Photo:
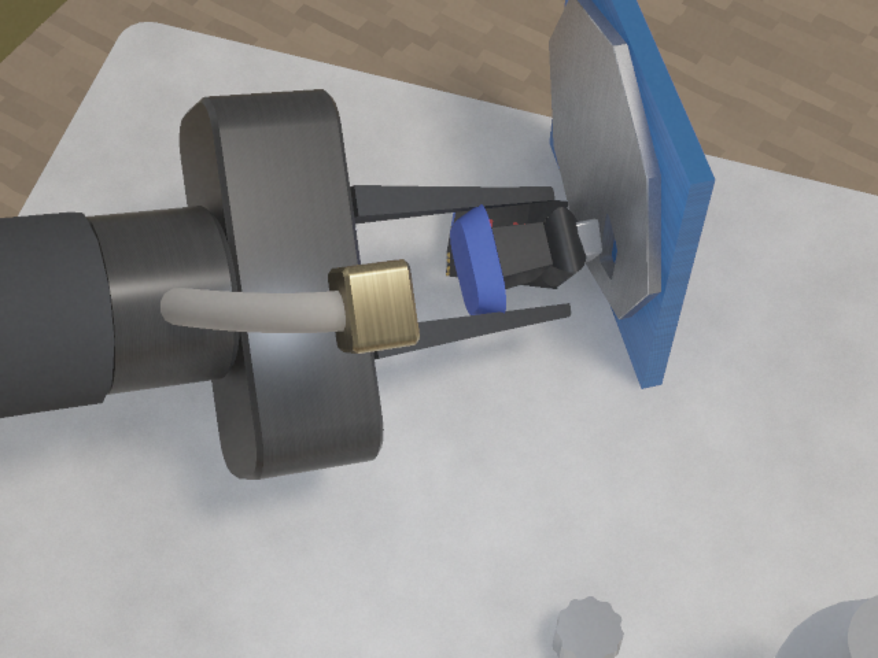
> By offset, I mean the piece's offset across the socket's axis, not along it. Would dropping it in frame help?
Yes
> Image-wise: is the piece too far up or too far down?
Too far up
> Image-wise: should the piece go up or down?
Down
